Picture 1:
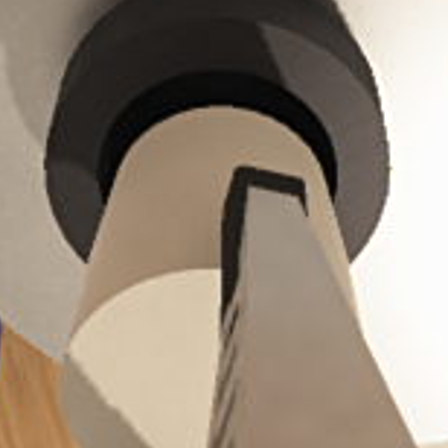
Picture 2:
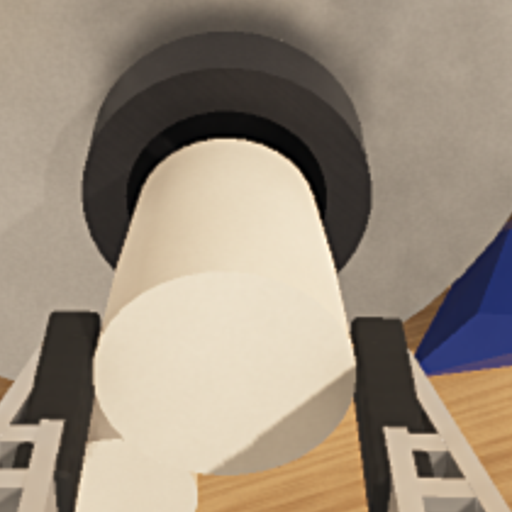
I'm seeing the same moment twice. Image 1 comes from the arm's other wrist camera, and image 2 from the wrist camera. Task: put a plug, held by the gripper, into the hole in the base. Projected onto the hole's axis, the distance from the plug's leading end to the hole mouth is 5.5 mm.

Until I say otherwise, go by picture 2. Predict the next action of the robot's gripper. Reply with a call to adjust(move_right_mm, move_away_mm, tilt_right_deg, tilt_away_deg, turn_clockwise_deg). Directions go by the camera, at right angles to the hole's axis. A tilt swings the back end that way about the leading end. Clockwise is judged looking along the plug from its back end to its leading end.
adjust(0.0, 0.4, 0, 0, 0)
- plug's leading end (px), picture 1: x=220, y=201
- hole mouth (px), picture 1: x=217, y=178
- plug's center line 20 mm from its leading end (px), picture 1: x=218, y=296
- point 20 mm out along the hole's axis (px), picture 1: x=215, y=266
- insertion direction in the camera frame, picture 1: [0.02, -0.53, 0.85]
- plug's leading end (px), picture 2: x=226, y=217
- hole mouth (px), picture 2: x=226, y=201
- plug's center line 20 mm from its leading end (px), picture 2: x=225, y=296
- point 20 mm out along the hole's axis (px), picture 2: x=224, y=275
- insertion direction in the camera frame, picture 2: [0.02, -0.53, 0.85]
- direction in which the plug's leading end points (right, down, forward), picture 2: [0.01, -0.53, 0.85]
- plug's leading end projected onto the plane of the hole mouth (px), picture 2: x=226, y=199
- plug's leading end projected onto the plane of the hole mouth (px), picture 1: x=220, y=179
